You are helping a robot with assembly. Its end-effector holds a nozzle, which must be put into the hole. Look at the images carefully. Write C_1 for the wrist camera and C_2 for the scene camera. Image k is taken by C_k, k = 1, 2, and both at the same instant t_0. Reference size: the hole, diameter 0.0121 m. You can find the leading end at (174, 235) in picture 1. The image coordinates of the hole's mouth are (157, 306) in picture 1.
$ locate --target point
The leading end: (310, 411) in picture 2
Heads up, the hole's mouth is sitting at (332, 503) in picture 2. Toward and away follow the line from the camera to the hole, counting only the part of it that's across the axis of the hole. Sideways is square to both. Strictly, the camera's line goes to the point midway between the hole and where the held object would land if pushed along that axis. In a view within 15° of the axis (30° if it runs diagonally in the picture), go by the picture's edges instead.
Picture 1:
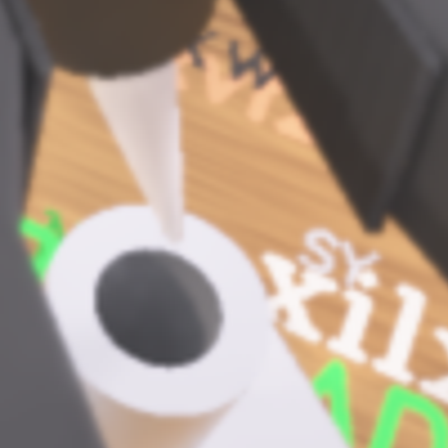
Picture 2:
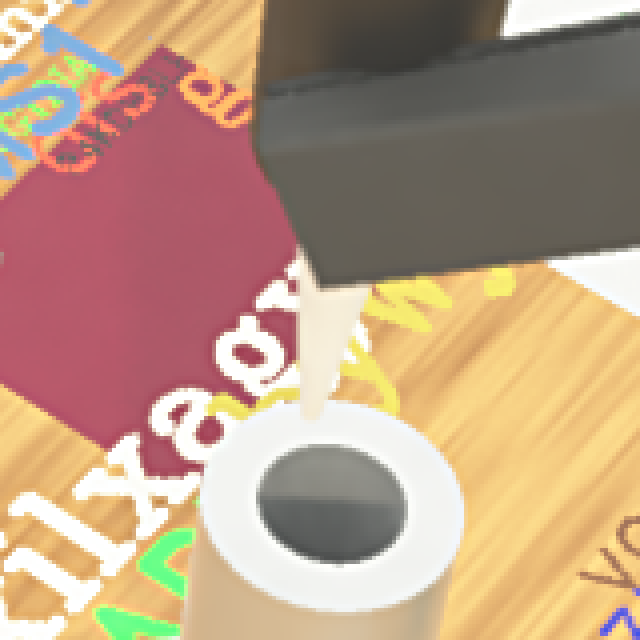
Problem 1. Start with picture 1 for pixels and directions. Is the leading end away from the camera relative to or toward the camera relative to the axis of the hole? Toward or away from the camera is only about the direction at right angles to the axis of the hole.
away

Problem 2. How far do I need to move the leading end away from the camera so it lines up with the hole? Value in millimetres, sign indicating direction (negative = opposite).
-2.2

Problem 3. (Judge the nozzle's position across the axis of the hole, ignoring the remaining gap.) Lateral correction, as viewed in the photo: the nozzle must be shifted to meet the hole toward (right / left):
Right

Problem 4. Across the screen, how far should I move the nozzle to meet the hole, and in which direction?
1.9 mm to the right

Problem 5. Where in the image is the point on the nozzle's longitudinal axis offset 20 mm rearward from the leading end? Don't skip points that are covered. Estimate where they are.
(152, 151)

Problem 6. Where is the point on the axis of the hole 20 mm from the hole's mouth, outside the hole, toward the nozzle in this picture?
(203, 229)

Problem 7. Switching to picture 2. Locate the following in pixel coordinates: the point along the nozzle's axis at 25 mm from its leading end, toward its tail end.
(334, 283)

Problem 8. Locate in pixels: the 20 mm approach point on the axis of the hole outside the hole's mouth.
(360, 344)

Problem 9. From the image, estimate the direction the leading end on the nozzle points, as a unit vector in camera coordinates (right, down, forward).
[0.05, 0.43, 0.90]

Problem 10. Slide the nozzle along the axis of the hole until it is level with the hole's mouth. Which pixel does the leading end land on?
(295, 499)

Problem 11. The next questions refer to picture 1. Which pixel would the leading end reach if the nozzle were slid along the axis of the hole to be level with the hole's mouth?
(150, 278)
